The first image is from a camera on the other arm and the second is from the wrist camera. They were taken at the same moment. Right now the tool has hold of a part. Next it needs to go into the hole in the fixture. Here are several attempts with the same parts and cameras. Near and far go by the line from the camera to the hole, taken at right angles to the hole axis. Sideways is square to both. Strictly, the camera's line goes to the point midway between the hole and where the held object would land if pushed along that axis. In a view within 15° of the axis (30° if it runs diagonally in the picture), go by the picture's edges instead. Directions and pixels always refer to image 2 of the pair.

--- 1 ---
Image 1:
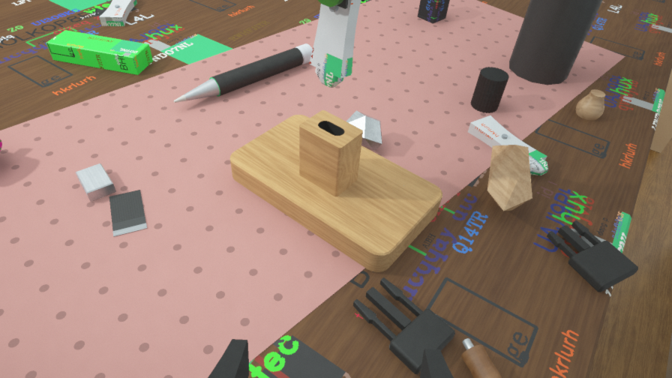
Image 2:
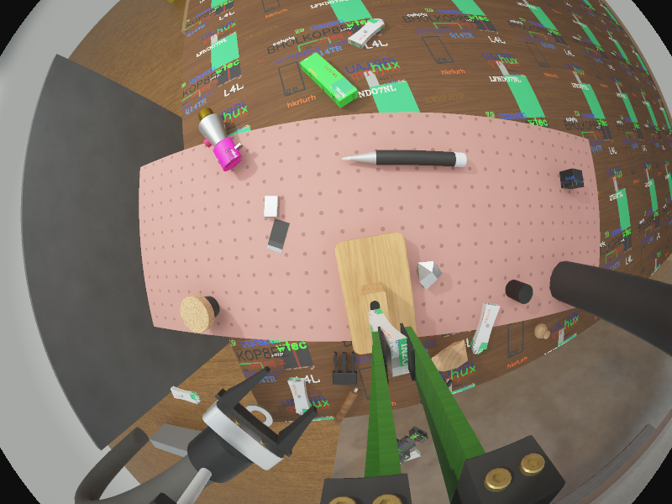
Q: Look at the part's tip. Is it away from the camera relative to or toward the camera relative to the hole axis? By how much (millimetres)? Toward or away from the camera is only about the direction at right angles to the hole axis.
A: toward, 2.0 mm

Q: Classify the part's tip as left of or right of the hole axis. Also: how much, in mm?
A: left, 2.4 mm

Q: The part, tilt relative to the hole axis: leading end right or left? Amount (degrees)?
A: left, 10°

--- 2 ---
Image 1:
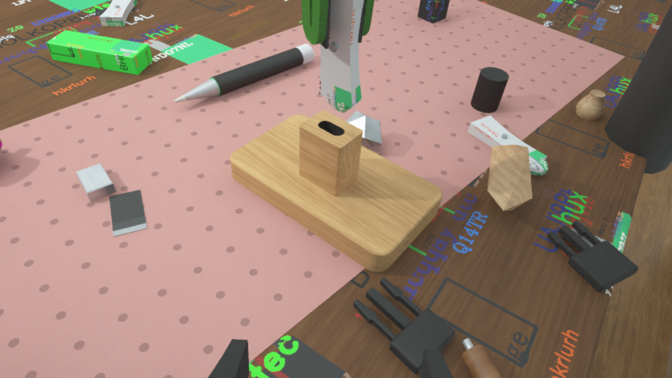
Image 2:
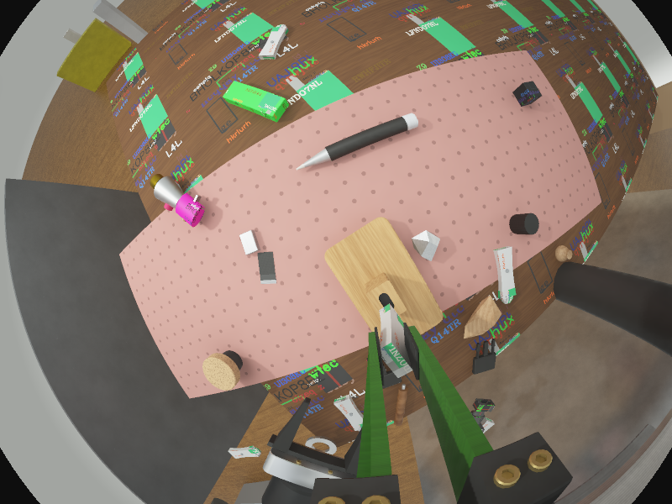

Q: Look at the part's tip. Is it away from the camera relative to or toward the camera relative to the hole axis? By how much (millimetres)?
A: away, 5.1 mm

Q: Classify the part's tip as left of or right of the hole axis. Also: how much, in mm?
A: right, 1.0 mm

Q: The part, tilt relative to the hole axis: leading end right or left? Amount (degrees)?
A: right, 6°

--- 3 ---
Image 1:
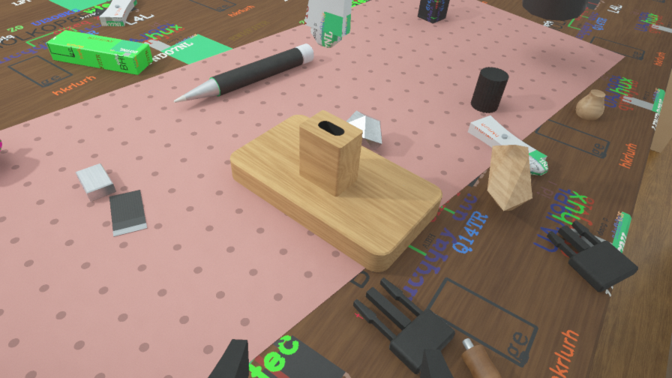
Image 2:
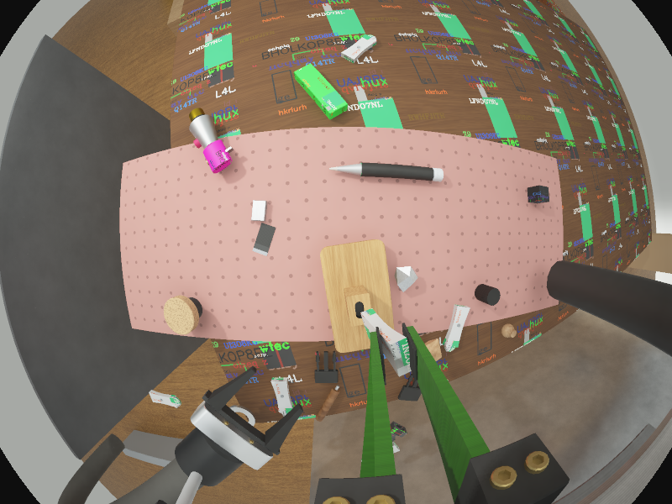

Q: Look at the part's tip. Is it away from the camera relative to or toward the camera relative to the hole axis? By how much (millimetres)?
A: toward, 6.9 mm

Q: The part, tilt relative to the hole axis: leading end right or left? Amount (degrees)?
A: left, 7°

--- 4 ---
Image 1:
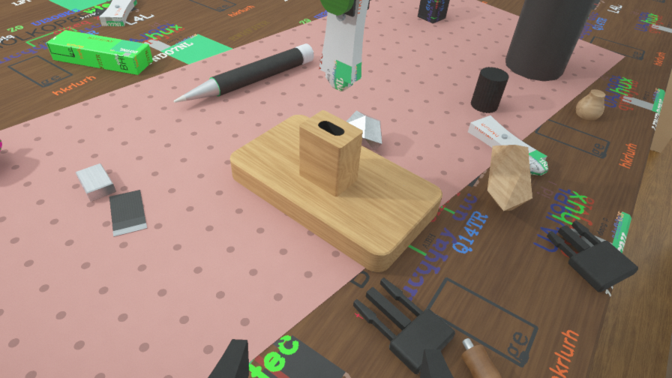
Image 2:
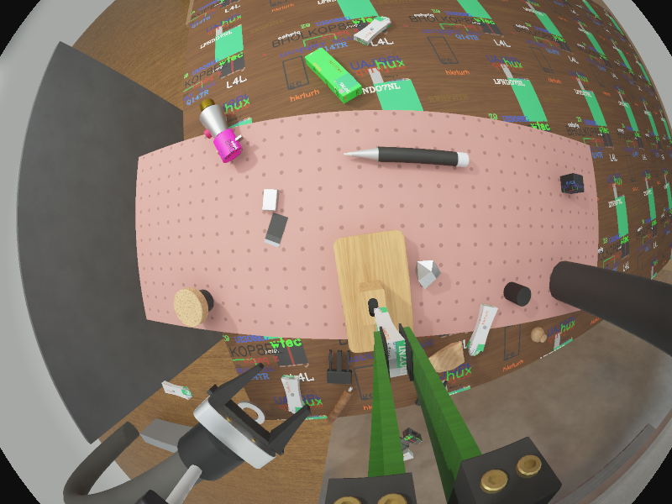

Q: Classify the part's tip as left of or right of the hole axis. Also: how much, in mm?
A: right, 3.5 mm

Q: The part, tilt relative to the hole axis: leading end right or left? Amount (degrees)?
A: left, 4°

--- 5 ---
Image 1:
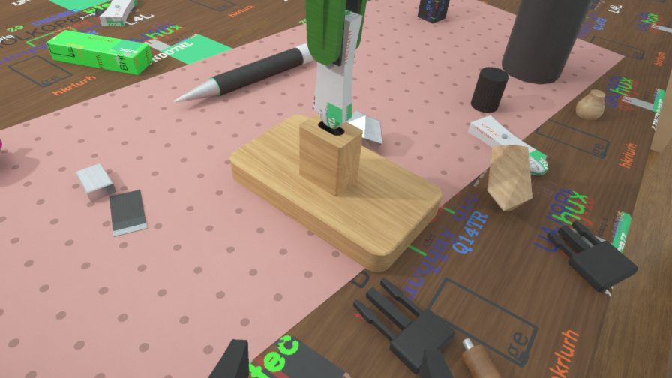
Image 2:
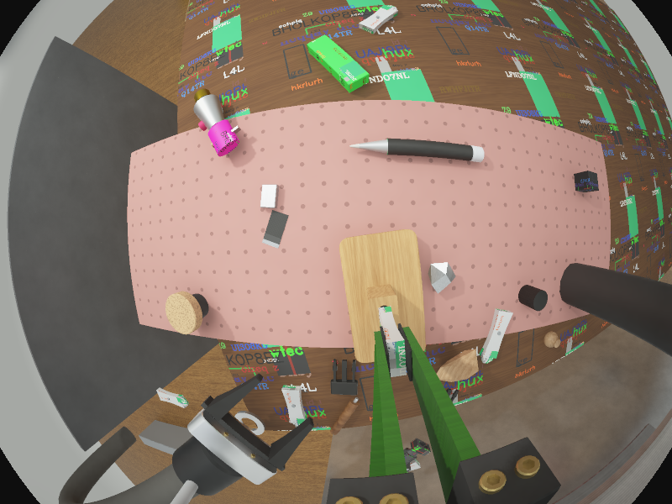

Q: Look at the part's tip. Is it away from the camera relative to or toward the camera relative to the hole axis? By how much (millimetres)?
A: 0.0 mm

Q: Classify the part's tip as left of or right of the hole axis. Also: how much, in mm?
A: 0.0 mm

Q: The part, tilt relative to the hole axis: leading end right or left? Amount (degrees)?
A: 0°
